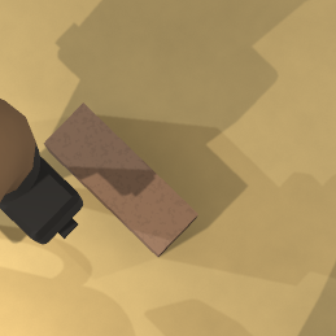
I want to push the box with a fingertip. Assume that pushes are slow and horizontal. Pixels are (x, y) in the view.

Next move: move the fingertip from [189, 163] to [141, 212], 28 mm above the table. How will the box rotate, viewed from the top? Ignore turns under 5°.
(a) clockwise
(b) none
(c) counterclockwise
a
